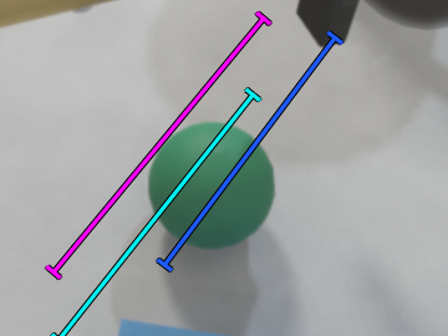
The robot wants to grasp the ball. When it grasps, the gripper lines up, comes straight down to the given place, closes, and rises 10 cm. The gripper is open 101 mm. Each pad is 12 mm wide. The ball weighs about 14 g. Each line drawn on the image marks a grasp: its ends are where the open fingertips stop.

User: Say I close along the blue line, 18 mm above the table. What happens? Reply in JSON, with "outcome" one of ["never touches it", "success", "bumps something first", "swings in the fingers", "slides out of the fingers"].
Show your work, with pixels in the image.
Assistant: Open fingertips: [164, 264] and [335, 37]
Way in: clear.
The fingers overlap it by 18 mm from their tips.
Width at the pads: 35 mm
Once gripped, the pads press on it head-on.
Weight: about 14 g
Center of mass: [211, 185], 3 mm horizontally from the middle of where it's gripped
The pads can hold that.
Answer: {"outcome": "success"}
